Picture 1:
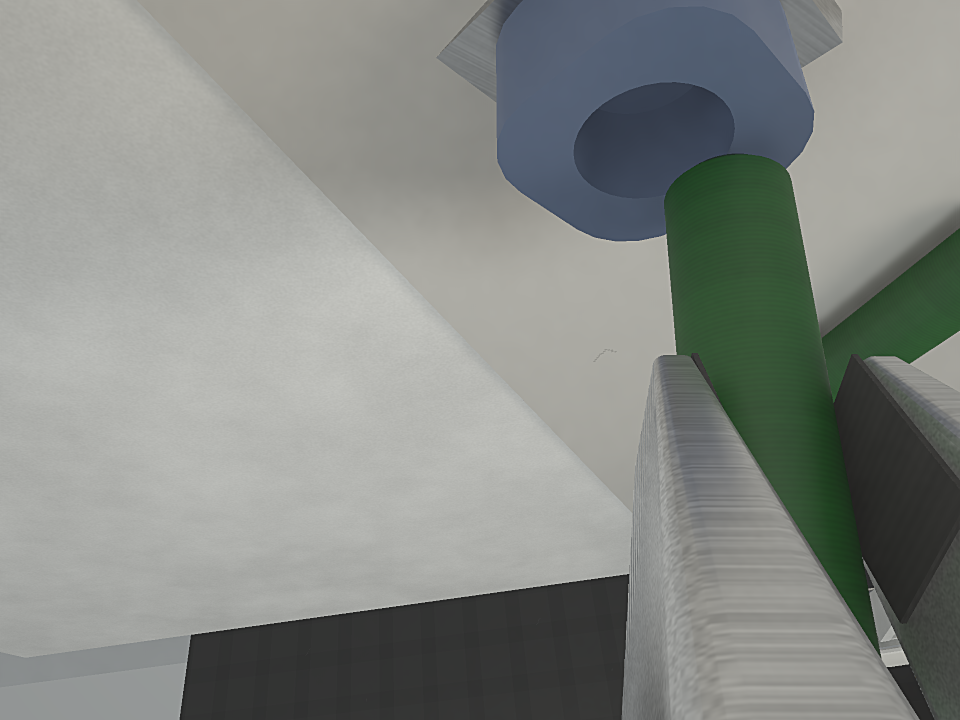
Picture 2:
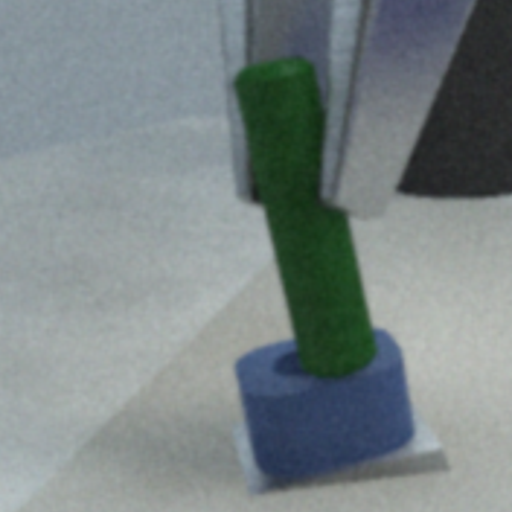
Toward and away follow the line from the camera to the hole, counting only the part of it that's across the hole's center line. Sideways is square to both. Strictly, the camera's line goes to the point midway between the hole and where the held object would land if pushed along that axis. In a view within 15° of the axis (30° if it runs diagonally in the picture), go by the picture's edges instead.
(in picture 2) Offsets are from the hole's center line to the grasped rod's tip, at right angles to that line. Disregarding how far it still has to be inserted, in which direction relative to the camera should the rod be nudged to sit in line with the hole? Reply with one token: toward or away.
away

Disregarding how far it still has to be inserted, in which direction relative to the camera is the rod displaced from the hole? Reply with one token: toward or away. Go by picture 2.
toward

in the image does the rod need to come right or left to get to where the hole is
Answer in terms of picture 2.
left

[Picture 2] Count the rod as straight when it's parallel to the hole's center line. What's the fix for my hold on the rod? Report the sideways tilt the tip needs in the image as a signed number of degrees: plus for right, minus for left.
-2.9°
